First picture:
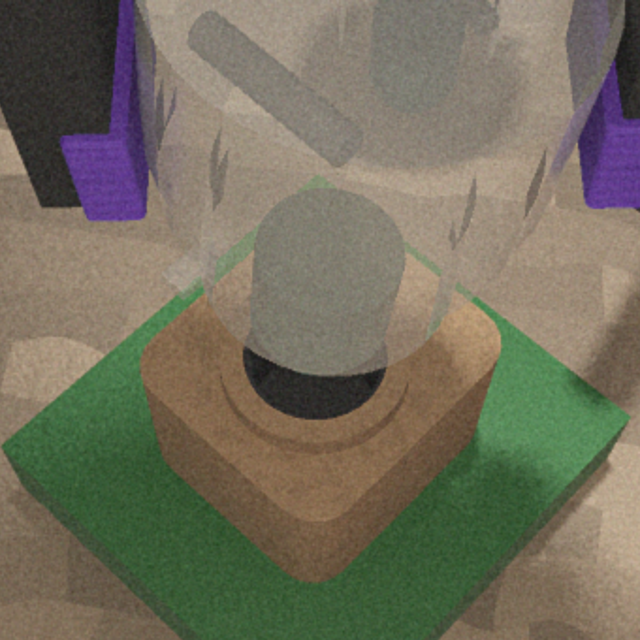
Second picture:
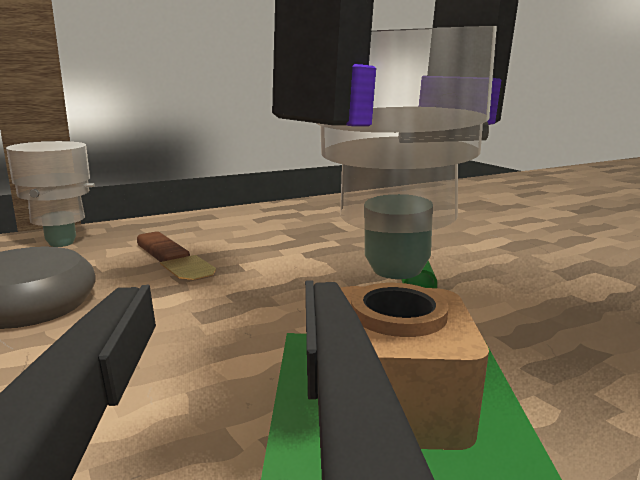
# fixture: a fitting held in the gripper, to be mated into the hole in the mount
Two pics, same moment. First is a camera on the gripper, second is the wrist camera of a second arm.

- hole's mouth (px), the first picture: (315, 355)
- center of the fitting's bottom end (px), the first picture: (316, 331)
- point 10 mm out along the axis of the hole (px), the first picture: (316, 324)
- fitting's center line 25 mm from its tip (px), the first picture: (332, 241)
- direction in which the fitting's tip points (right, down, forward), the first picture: [-0.09, 0.40, 0.91]
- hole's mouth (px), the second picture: (399, 301)
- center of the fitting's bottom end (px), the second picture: (397, 268)
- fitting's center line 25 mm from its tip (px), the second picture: (398, 197)
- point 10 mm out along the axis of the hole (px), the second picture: (401, 274)
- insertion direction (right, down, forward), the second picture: [-0.02, 0.95, 0.32]
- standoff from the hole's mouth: 11.2 mm
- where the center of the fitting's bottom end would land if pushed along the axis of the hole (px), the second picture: (394, 299)
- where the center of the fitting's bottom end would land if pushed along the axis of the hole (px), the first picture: (315, 365)

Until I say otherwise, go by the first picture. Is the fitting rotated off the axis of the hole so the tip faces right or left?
left

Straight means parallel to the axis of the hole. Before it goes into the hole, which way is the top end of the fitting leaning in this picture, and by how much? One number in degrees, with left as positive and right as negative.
-4°

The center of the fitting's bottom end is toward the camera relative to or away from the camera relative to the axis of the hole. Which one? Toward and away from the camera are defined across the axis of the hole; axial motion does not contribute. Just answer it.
toward

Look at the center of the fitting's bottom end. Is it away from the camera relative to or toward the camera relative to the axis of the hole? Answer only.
toward

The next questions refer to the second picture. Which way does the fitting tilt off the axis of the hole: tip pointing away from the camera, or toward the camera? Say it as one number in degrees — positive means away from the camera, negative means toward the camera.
4

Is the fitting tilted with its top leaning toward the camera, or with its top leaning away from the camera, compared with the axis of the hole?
toward

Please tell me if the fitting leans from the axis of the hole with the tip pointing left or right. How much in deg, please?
3° right

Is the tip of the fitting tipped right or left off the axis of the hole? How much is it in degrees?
3° right
